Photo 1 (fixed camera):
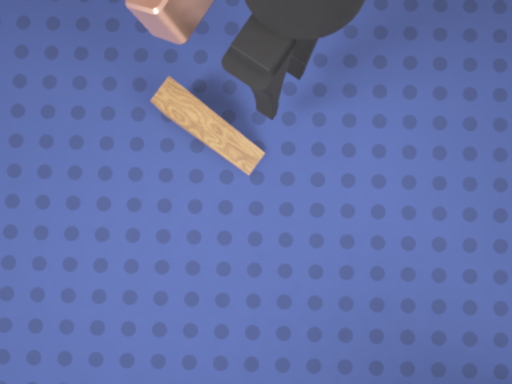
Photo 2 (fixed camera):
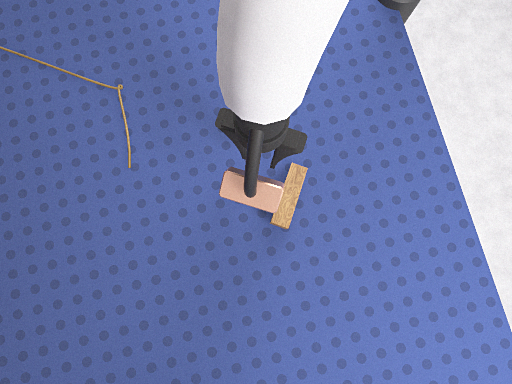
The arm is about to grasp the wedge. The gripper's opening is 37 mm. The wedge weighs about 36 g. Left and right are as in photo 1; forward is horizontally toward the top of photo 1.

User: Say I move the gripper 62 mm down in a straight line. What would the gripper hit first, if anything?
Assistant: The table
